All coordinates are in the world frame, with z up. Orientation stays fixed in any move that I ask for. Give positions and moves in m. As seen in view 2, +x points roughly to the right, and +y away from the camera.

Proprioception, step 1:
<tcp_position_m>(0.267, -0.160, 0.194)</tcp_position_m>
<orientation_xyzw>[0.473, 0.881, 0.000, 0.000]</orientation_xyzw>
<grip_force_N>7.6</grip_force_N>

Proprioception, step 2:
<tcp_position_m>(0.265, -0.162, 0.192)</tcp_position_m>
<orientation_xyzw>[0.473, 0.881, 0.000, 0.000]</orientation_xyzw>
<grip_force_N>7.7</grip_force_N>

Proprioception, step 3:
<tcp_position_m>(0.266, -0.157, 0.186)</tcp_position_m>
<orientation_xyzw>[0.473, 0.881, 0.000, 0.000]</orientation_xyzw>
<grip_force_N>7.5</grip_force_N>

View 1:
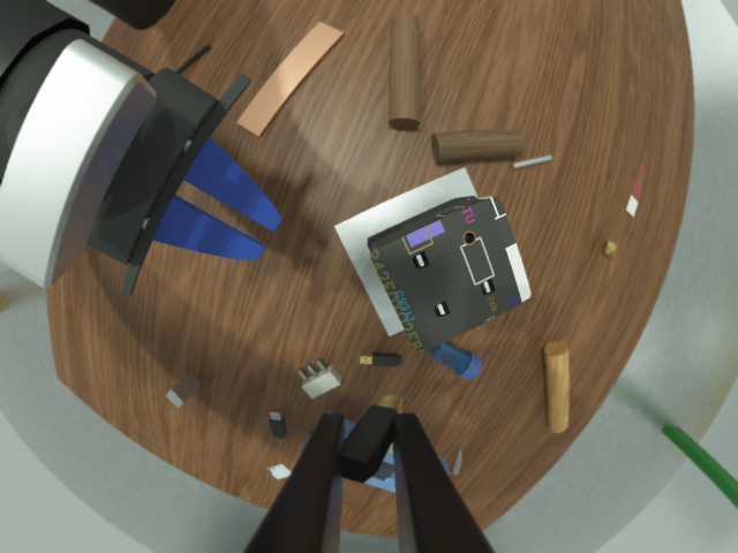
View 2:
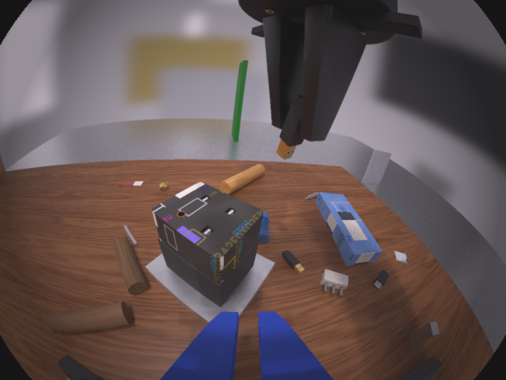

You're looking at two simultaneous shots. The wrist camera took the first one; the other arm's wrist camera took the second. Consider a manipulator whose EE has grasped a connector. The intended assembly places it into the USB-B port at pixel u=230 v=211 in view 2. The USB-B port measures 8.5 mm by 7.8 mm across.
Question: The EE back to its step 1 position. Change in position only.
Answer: (0.001, -0.003, 0.008)

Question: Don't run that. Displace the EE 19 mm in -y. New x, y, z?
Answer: (0.266, -0.176, 0.186)
